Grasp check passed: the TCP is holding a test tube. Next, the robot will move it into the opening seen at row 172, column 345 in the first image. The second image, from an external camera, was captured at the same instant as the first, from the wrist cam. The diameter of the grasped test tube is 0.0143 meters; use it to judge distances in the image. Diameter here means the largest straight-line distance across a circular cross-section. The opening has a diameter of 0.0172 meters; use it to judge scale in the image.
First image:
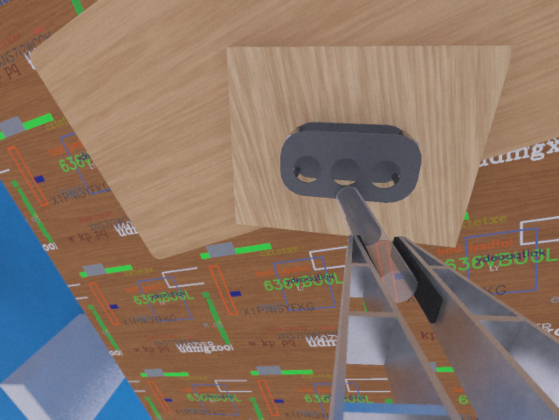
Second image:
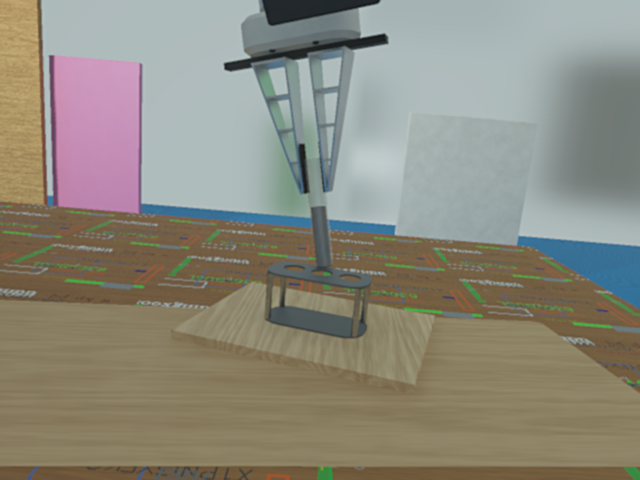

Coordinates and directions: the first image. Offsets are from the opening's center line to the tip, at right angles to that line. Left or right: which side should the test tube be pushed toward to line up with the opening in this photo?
left

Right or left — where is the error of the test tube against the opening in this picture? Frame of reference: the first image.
Right

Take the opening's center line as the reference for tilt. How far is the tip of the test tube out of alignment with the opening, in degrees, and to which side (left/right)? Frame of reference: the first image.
11 degrees, left

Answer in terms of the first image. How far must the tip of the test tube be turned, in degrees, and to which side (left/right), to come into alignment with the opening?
11 degrees, right

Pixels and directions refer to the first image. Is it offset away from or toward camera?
Away

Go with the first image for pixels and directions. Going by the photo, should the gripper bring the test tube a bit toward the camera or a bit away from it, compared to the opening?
A bit toward the camera, 15 mm.
